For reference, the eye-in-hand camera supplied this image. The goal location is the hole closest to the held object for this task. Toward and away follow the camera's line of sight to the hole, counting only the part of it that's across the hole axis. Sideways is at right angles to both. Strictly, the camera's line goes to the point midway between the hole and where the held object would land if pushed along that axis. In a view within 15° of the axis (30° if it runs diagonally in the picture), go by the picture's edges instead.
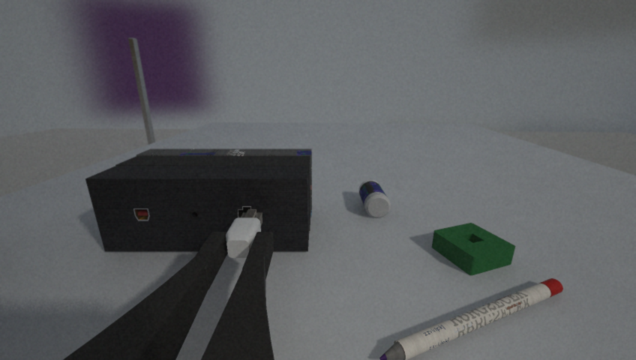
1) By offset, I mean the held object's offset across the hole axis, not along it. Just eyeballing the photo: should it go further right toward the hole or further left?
It should go further left.
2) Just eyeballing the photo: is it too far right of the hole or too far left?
It's too far right.
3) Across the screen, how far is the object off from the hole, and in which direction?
4.0 mm to the right
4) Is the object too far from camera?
No
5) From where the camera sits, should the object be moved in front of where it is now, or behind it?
behind
